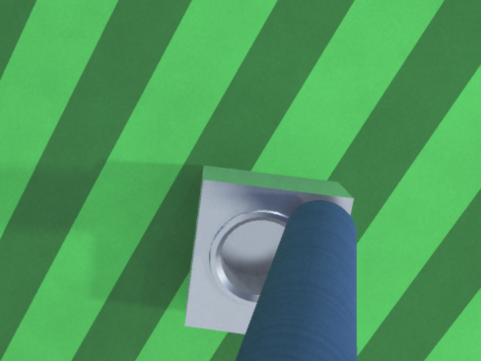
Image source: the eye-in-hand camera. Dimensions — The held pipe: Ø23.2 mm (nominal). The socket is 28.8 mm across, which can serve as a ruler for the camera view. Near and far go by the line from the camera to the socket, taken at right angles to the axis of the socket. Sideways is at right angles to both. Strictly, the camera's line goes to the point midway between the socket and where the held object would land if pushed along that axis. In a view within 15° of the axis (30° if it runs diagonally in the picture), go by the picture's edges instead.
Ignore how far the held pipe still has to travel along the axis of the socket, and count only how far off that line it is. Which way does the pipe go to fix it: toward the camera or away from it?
Away from the camera, 4 mm.
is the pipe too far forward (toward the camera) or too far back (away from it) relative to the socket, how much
too far forward, 4 mm
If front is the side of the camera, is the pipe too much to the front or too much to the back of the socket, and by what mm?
Too much to the front, 4 mm.
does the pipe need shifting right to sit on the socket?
no
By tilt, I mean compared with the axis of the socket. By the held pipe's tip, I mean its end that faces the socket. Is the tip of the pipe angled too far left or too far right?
Too far right
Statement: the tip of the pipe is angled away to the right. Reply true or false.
true
